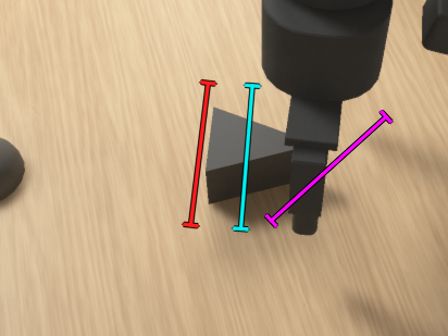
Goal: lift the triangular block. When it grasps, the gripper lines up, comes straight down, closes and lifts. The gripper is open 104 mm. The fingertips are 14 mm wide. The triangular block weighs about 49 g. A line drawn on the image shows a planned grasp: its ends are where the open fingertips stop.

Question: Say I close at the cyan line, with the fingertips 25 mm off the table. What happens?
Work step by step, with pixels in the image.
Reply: Open fingertips: (240, 228) and (252, 85)
Way in: clear.
The fingers overlap it by 12 mm from their tips.
Width at the pads: 32 mm
Once gripped, the pads press on it about 20° from head-on.
Weight: about 49 g
Center of mass: (245, 157), 1 mm horizontally from the middle of where it's gripped
The pads can hold that.
Answer: It's held firmly, and lifts cleanly.
